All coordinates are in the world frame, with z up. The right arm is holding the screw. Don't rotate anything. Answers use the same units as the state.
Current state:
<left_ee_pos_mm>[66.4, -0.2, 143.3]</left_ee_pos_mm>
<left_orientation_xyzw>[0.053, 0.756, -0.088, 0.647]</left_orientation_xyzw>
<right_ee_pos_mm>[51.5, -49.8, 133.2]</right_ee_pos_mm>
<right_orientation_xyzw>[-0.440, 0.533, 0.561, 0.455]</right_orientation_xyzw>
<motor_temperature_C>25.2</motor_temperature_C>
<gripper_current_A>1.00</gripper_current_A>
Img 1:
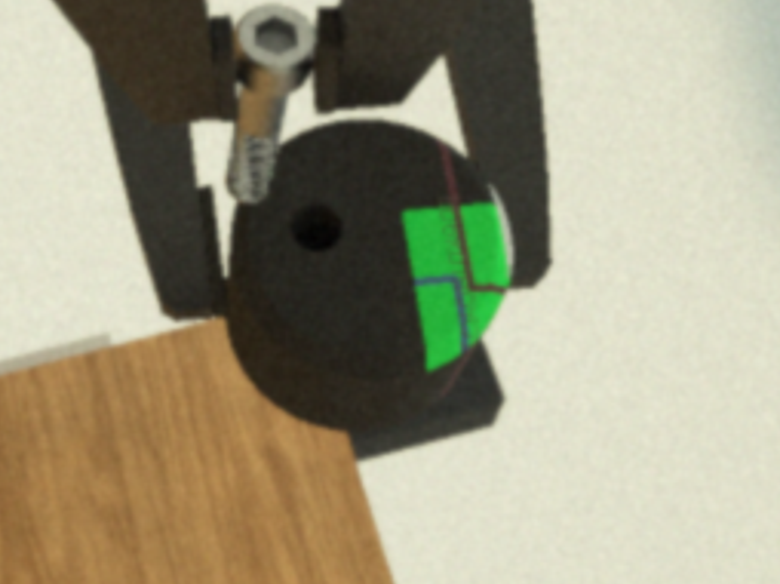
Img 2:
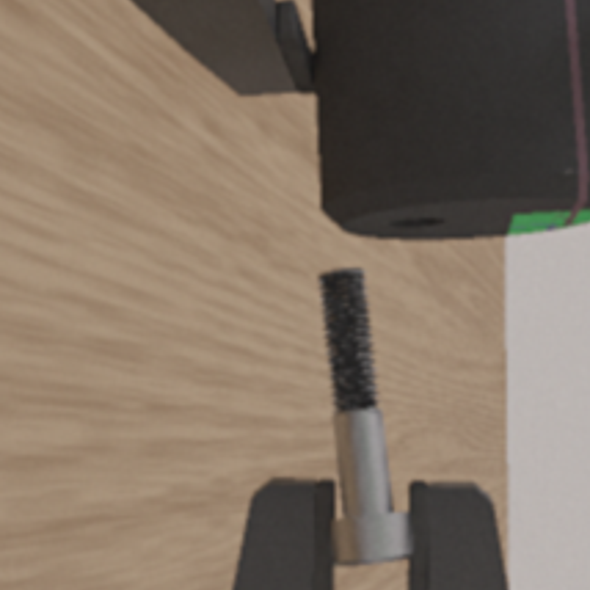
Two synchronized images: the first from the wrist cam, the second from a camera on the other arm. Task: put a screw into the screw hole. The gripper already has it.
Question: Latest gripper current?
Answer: 1.00 A
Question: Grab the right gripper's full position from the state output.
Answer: [51.5, -49.8, 133.2]
